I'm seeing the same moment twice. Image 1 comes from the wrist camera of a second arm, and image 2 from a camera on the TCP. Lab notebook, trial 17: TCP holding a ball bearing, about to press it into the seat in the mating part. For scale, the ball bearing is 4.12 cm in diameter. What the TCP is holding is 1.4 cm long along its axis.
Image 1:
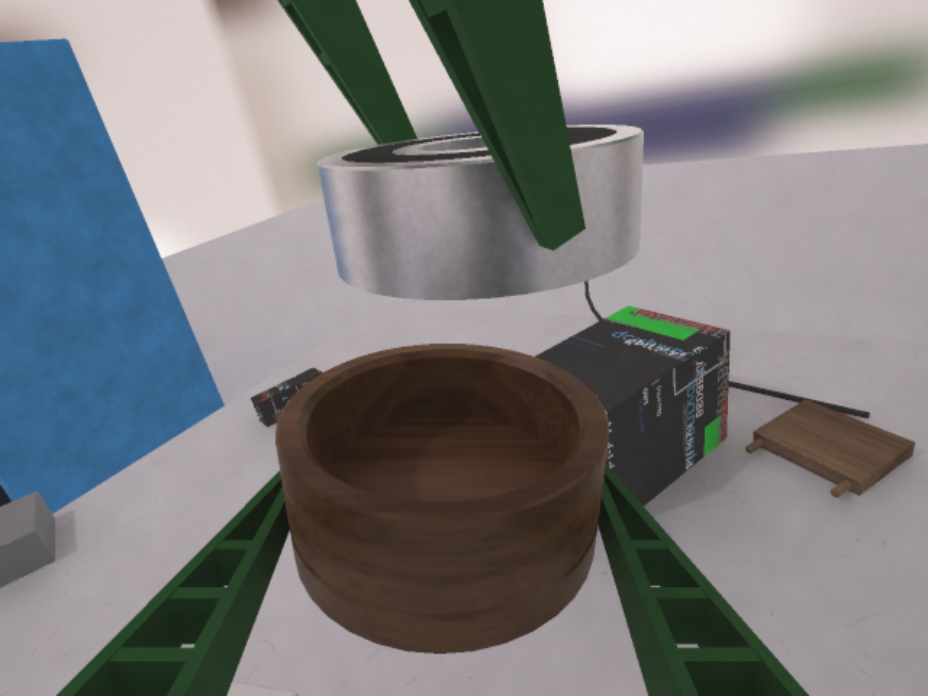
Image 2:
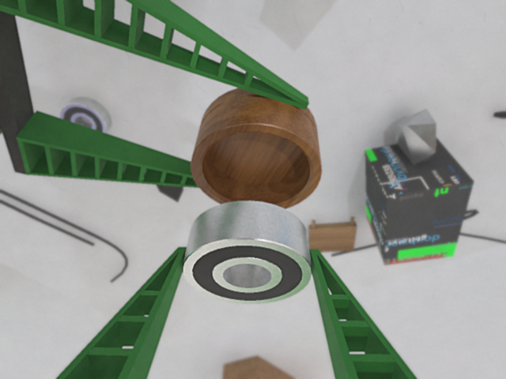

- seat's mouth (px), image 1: (443, 408)
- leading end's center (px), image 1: (485, 248)
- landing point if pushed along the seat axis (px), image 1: (483, 404)
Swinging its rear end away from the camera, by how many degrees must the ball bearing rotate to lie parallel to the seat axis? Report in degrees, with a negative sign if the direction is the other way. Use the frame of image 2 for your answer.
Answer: 5
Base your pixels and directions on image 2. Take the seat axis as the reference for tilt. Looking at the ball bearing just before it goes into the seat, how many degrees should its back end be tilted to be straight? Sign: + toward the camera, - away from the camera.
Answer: -5°
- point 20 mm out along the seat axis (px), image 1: (441, 285)
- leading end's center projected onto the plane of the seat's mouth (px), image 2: (252, 186)
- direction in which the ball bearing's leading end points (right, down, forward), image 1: [0.09, 0.91, 0.41]
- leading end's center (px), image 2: (248, 240)
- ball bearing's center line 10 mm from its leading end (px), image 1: (479, 175)
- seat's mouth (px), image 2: (255, 175)
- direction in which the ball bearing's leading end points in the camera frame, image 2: [0.02, -0.71, 0.70]
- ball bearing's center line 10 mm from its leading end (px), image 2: (247, 265)
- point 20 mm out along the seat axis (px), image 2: (252, 218)
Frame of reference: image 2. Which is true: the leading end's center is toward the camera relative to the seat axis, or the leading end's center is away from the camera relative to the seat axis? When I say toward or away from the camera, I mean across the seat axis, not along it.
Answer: away
